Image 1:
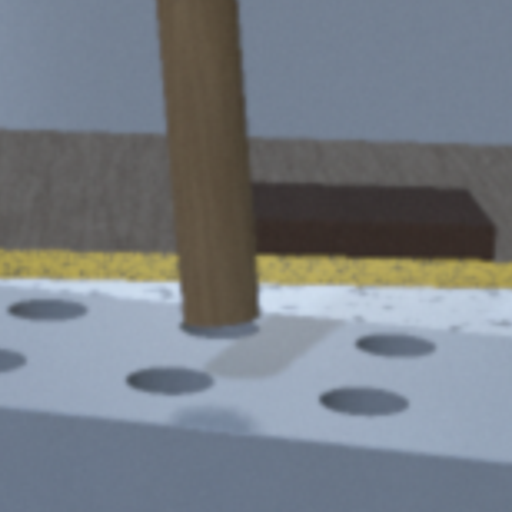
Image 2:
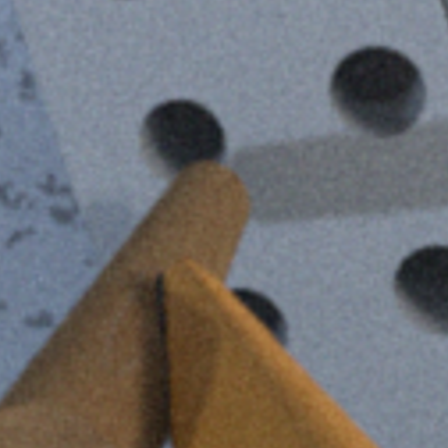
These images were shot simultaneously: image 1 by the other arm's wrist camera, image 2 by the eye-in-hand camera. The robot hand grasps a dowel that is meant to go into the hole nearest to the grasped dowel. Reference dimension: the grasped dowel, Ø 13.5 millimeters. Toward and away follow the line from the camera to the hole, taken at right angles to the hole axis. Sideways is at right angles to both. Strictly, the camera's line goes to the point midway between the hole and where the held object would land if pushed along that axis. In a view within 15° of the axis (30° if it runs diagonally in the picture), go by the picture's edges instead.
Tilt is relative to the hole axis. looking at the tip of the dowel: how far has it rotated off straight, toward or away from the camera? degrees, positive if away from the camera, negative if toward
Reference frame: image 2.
+7°
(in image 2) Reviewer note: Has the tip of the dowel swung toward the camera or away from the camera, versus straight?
The tip has swung 7° away from the camera.
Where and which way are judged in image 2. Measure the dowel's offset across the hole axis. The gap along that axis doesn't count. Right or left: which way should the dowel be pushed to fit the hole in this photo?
It should be pushed to the left.
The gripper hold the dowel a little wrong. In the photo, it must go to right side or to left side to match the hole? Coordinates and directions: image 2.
Left side
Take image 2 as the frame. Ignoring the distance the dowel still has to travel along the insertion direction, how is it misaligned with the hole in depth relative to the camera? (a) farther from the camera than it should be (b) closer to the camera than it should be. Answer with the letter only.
a
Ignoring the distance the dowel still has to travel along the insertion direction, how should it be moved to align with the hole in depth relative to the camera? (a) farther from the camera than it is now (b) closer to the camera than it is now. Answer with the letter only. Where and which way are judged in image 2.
b
